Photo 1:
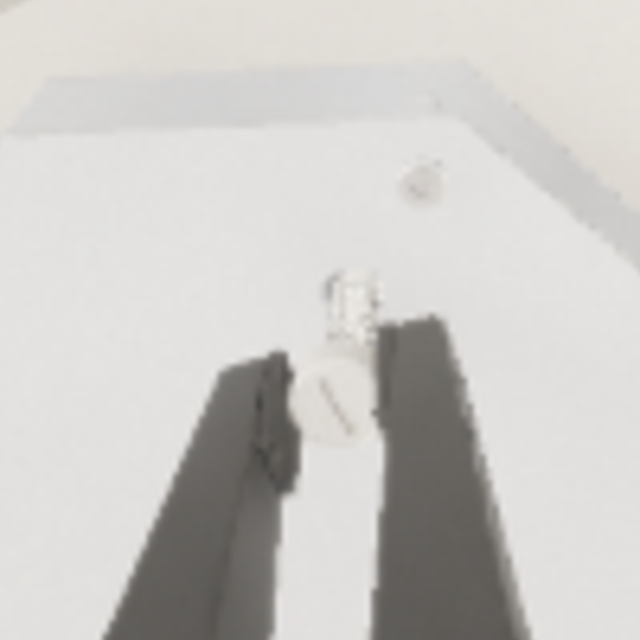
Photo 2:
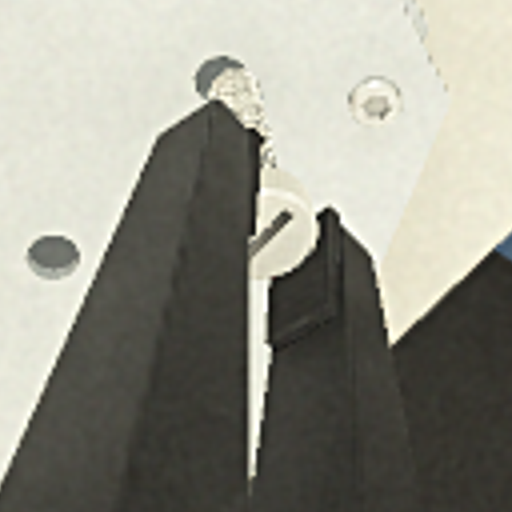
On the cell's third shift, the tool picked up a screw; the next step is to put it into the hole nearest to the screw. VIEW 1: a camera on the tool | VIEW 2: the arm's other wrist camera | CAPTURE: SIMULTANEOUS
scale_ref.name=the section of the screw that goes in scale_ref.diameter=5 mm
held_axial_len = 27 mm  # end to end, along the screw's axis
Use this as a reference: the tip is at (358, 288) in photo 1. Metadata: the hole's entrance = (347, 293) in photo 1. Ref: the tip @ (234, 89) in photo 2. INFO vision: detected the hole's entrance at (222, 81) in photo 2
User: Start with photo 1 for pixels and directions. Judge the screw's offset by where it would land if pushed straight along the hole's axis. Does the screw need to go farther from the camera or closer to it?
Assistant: Farther from the camera, by 1.1 mm.

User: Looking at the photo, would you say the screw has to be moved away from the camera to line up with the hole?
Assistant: Yes

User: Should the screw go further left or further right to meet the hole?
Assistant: left

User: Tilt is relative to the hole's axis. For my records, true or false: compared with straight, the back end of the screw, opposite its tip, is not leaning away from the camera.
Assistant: True

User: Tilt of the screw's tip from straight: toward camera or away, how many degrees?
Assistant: Away, 2°
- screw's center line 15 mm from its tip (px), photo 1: (348, 349)
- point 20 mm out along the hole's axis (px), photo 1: (327, 384)
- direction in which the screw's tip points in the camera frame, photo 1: [0.03, -0.42, 0.91]
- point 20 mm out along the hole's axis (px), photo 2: (232, 183)
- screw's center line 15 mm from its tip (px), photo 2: (250, 166)
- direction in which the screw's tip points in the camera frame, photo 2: [-0.16, -0.50, 0.85]
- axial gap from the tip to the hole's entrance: 0.3 mm
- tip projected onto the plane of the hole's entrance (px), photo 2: (234, 88)
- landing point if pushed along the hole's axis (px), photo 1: (359, 287)
